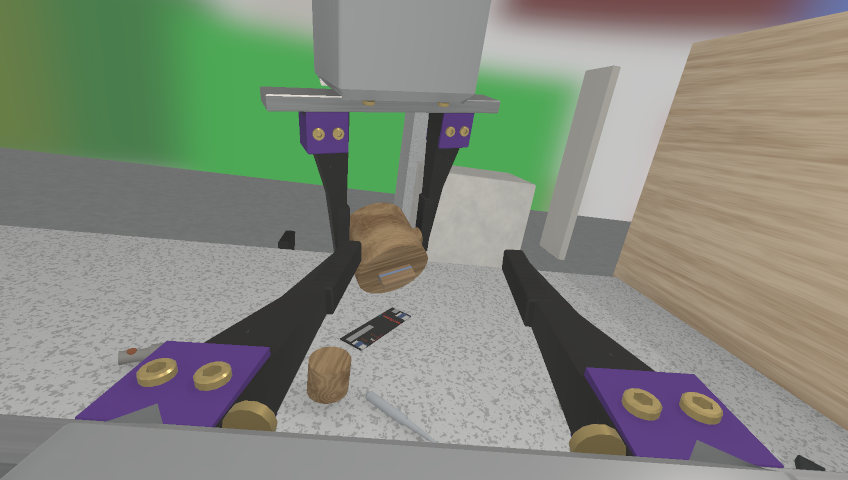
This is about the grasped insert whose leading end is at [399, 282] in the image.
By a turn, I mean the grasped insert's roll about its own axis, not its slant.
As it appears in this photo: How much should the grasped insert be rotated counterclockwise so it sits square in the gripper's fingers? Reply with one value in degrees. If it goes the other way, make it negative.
-8
